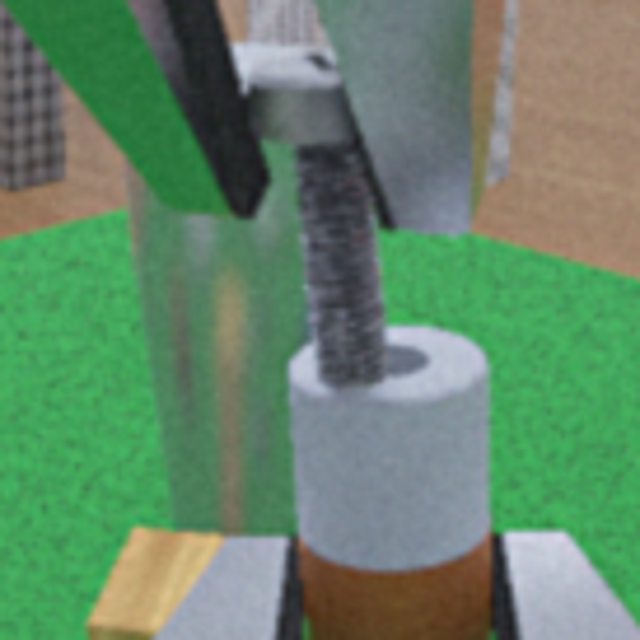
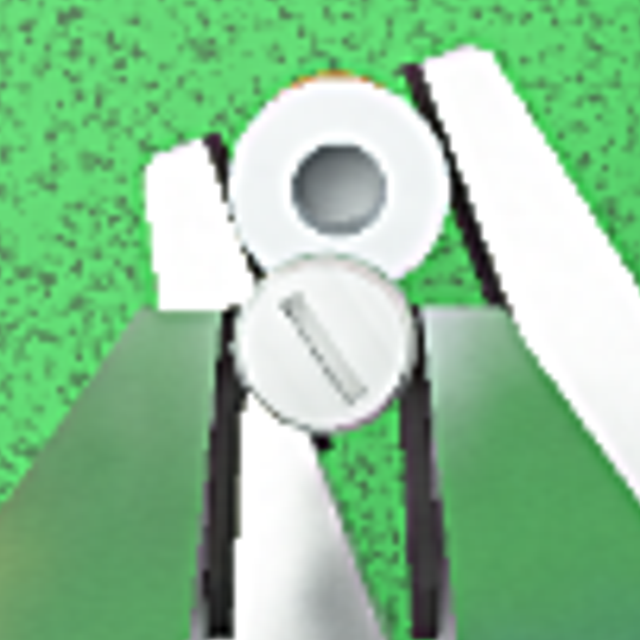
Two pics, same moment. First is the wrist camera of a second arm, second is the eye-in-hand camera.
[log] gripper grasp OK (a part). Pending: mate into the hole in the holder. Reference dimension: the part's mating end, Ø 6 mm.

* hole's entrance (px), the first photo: (387, 360)
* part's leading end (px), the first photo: (353, 378)
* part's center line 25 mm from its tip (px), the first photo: (322, 62)
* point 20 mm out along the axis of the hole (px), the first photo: (378, 126)
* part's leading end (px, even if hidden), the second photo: (341, 301)
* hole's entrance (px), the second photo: (339, 189)
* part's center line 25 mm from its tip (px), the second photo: (323, 347)
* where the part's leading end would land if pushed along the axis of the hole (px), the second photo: (341, 298)
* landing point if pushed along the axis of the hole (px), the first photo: (354, 400)
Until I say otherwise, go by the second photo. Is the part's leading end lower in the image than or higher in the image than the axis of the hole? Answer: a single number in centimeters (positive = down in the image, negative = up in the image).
0.8
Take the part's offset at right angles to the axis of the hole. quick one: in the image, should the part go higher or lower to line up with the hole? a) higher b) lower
a
